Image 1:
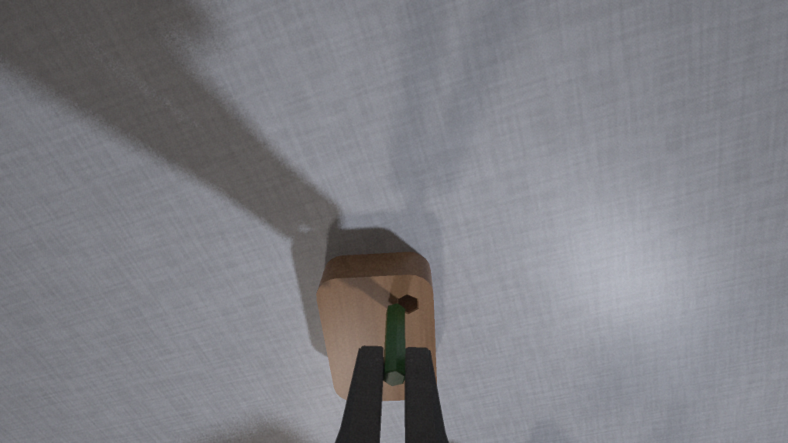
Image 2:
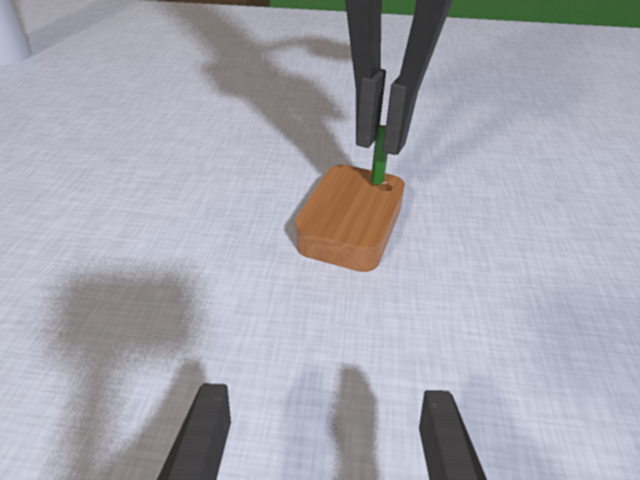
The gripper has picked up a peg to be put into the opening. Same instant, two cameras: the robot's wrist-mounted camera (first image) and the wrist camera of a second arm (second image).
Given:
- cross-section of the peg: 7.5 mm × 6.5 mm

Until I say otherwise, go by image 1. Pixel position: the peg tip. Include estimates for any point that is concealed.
(395, 310)
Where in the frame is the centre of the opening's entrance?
(407, 304)
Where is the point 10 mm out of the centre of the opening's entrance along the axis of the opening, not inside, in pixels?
(407, 321)
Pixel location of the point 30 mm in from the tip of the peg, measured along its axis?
(394, 373)
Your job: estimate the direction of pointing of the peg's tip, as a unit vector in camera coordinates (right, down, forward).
[0.03, -0.43, 0.90]
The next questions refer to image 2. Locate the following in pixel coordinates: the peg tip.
(377, 181)
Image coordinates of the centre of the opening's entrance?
(385, 186)
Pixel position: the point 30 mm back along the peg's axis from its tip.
(383, 131)
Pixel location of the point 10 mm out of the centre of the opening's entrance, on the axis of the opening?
(387, 171)
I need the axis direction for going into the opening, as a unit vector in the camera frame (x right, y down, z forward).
[-0.02, 0.75, 0.66]
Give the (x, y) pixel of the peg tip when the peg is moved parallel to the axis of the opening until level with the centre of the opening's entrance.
(376, 185)
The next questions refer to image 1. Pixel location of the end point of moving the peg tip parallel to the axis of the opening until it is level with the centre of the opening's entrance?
(395, 306)
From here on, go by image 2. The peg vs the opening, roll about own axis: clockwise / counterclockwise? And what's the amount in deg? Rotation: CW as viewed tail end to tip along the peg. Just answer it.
clockwise, 15°
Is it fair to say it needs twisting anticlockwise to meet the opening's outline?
Yes
